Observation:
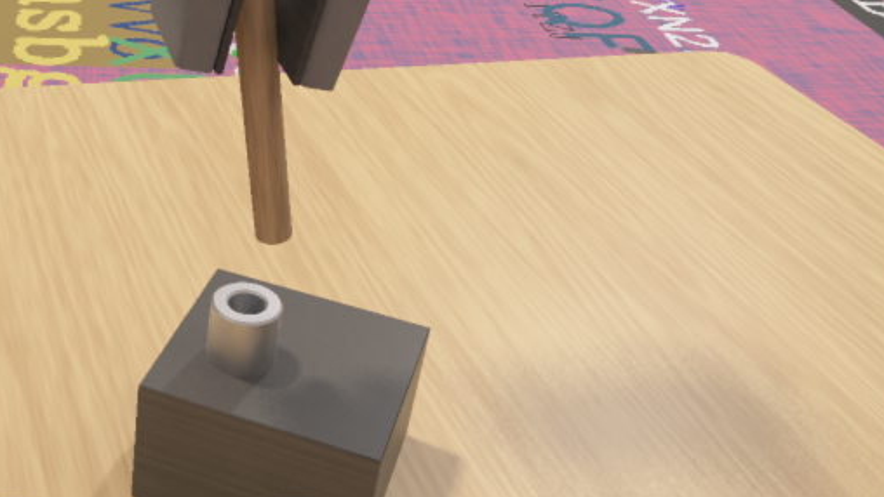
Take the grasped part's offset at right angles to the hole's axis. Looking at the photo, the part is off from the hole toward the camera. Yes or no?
Yes

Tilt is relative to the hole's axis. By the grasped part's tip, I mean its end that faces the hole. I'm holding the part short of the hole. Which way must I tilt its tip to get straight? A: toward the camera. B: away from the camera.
A

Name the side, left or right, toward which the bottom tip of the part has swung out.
right

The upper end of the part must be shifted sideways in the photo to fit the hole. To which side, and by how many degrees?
Right, 10.1°

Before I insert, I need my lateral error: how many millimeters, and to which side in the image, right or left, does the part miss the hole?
2.6 mm, right

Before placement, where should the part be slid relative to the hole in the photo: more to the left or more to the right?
It should be slid more to the left.

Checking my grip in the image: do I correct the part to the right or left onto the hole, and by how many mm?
Left, 2.6 mm
